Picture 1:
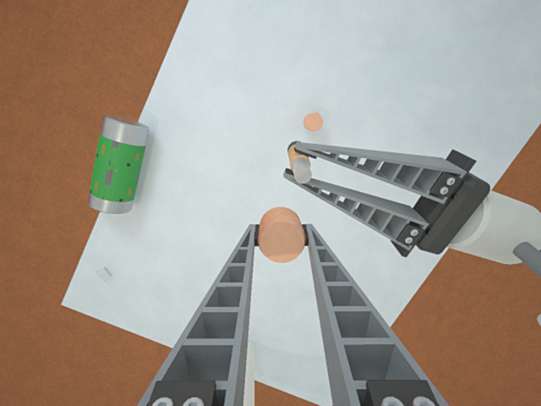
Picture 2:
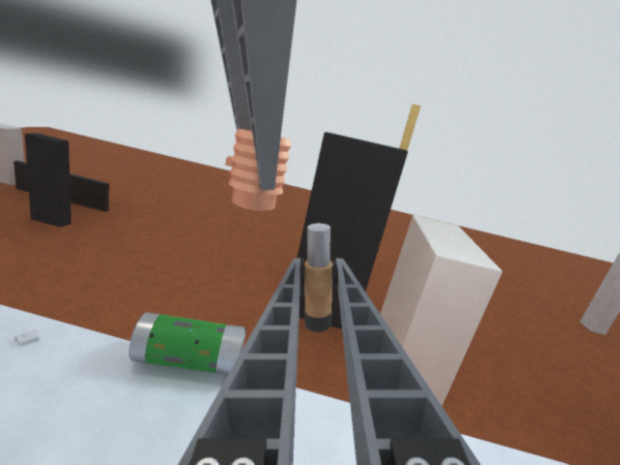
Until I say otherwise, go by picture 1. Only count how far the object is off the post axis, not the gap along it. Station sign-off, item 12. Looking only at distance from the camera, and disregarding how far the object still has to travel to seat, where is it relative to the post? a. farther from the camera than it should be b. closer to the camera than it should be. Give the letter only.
a

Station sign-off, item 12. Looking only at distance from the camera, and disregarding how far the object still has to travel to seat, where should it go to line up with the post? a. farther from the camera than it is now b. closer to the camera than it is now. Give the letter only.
b

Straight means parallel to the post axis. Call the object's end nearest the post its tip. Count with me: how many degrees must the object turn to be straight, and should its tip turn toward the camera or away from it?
12 degrees, toward the camera.

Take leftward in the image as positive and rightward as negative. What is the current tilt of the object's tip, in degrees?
2°

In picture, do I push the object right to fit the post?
Yes

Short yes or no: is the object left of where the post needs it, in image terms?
Yes

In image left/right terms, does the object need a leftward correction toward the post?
No
